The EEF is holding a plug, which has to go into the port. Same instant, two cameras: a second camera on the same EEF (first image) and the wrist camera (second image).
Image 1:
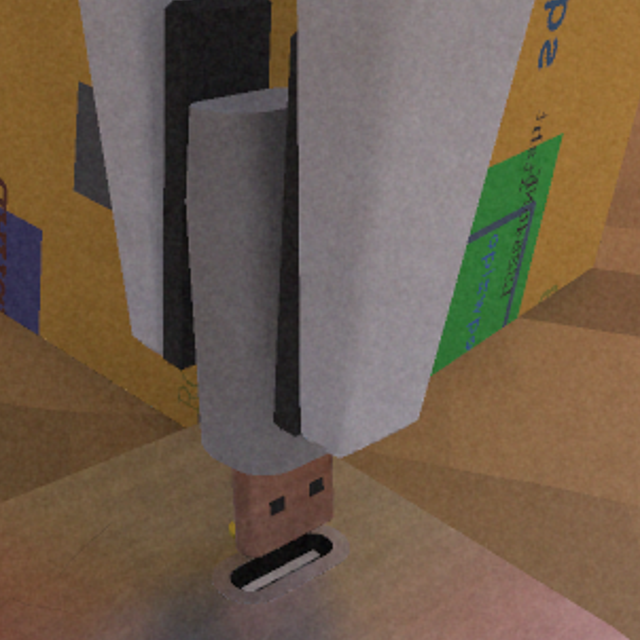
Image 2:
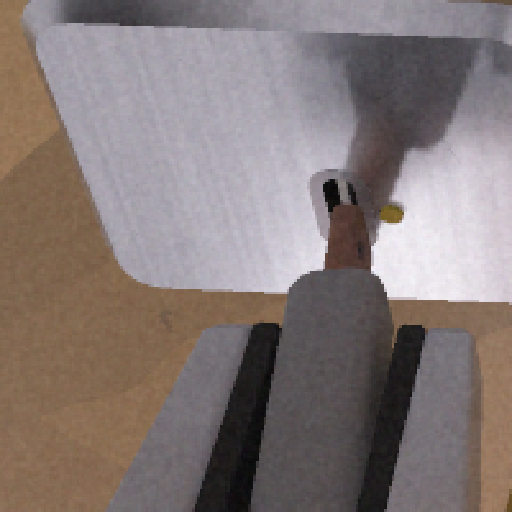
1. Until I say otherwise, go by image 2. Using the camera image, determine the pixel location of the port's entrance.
[343, 210]
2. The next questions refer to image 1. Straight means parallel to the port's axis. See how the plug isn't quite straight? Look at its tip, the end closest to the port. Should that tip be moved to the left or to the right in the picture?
Left
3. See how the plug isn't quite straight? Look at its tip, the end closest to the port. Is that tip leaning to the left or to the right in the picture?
Right
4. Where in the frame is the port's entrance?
[282, 561]
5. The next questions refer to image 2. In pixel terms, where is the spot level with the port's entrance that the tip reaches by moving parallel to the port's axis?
[356, 219]
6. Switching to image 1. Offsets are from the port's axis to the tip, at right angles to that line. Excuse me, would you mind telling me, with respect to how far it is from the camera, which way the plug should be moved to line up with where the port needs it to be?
Nearer the camera
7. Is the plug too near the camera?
No
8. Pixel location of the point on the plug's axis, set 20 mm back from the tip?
[273, 256]
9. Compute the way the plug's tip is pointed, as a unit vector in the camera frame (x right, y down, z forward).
[0.05, 0.96, 0.27]
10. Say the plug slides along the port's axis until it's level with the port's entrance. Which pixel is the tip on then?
[285, 548]
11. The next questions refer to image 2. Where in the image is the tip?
[353, 232]
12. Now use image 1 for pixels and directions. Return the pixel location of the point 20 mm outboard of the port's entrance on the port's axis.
[298, 294]
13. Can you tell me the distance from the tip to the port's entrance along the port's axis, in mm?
1.2
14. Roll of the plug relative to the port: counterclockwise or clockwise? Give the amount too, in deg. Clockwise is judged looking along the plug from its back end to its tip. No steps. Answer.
1 degree counterclockwise
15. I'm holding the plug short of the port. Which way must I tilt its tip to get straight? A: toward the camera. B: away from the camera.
B
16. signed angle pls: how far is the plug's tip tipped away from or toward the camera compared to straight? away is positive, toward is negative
-6°
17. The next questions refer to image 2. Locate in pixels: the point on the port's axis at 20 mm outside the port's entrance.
[272, 439]
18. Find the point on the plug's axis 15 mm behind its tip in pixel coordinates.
[329, 399]
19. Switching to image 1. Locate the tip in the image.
[286, 533]
